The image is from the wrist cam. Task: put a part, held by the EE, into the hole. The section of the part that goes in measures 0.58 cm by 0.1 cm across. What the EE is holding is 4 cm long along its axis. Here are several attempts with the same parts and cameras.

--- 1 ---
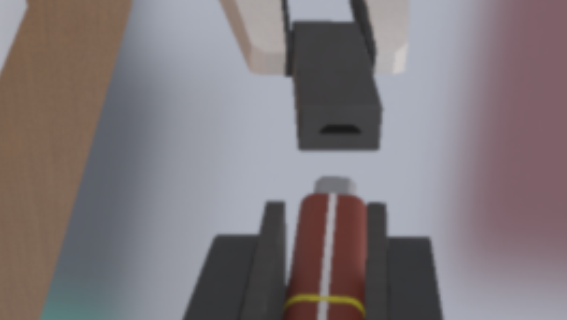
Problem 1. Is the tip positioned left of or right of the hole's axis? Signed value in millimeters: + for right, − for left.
-1.8

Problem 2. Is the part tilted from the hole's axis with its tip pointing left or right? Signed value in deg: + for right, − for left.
+6

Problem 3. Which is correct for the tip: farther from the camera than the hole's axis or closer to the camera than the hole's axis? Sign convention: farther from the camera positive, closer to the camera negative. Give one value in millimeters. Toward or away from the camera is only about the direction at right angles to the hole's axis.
+1.3

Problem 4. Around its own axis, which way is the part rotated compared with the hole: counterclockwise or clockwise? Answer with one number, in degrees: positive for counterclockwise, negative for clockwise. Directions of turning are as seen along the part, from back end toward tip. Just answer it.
0
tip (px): [335, 179]
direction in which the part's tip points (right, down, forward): [-0.01, -0.34, 0.94]

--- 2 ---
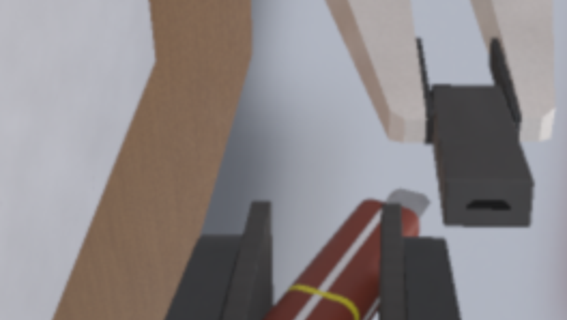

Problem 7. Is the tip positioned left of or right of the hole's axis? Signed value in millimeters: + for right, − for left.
-10.5

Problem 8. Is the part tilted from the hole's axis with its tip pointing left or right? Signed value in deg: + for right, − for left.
+19

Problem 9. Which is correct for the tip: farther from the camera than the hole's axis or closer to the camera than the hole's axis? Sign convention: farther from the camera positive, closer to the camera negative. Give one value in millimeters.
-4.3

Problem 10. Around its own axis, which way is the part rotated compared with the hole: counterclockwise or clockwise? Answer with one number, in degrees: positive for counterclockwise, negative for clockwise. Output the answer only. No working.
-5
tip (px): [411, 194]
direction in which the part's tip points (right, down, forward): [0.32, -0.27, 0.91]
